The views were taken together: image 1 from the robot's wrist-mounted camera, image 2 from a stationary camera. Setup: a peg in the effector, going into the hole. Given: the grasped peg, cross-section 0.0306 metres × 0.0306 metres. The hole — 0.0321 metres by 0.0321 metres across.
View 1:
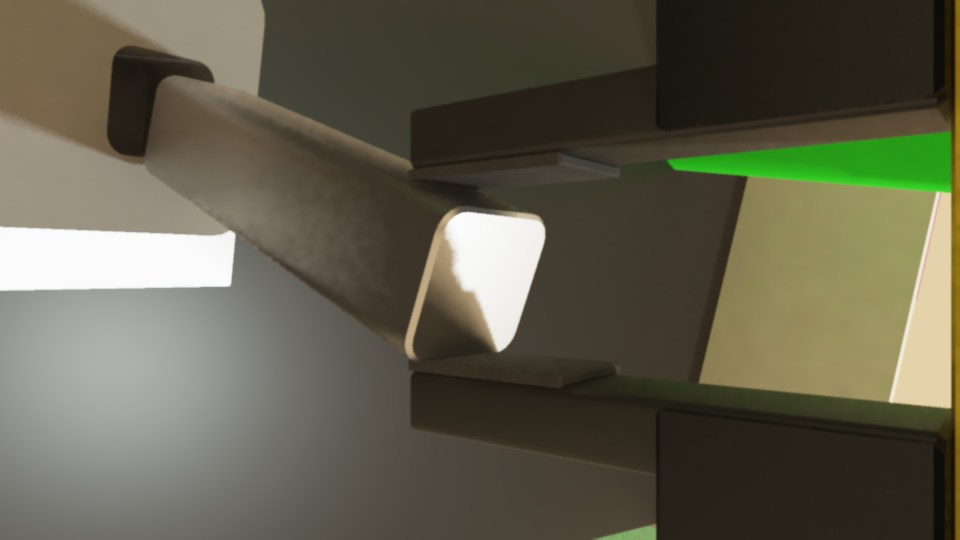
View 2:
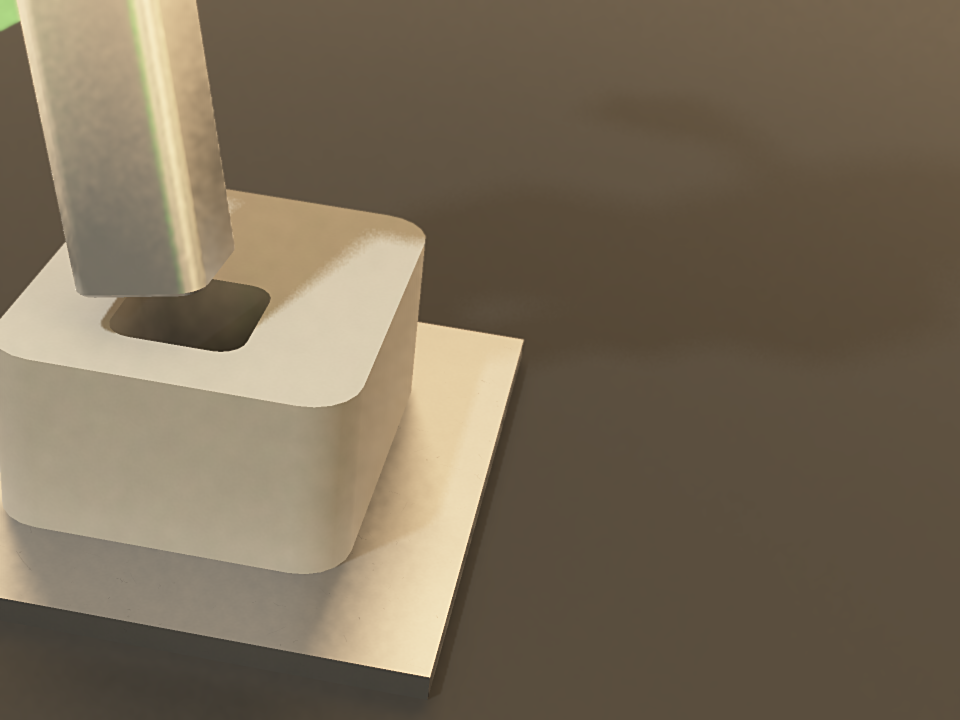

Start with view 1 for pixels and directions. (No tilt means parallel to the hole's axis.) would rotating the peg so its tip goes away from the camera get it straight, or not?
no
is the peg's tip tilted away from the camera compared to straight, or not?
yes
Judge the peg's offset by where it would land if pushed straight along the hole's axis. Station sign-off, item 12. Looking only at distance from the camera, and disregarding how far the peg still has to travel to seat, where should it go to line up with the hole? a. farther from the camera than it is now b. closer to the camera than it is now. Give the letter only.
b
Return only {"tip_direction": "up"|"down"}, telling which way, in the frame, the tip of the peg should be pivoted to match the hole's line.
{"tip_direction": "down"}
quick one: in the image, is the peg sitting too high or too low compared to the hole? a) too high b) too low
b
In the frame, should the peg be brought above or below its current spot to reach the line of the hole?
Above
